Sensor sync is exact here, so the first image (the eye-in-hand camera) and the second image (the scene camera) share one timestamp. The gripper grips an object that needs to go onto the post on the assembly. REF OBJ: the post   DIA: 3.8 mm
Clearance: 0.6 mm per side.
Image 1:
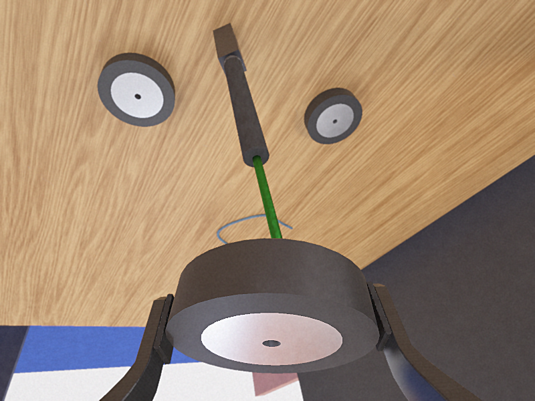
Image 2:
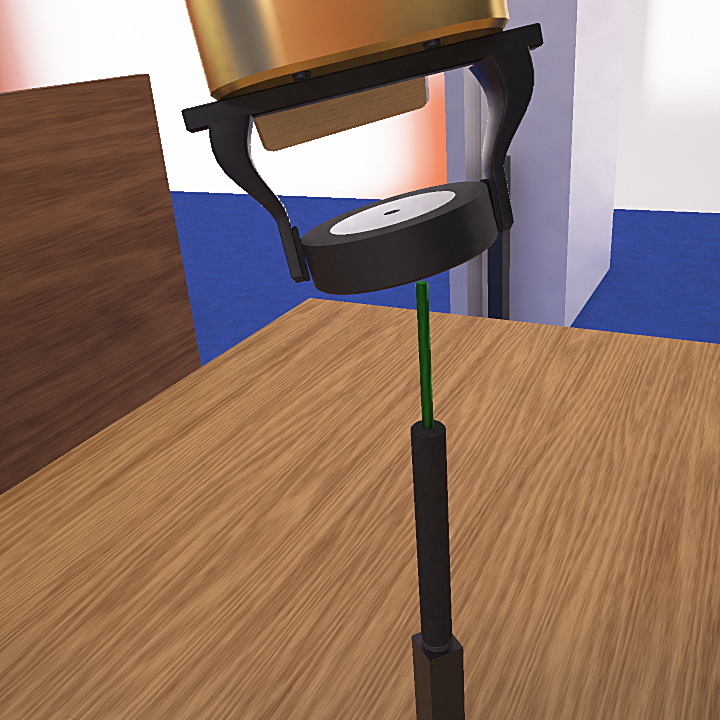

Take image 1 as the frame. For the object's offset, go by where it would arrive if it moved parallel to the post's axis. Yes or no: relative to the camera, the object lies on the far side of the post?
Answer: Yes

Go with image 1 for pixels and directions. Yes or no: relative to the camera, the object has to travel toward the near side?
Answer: Yes

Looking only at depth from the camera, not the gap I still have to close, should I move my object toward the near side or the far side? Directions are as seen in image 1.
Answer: Toward the near side.

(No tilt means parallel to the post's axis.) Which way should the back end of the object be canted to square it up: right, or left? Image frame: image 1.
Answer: It should be canted right.

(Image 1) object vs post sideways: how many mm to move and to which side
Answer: 5 mm, right

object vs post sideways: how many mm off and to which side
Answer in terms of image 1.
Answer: 5 mm, left

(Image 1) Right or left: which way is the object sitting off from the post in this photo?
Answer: left

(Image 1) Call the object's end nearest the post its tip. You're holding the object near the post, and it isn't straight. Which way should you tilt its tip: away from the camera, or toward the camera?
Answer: toward

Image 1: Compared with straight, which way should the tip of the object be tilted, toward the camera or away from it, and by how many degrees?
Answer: Toward the camera, 7°
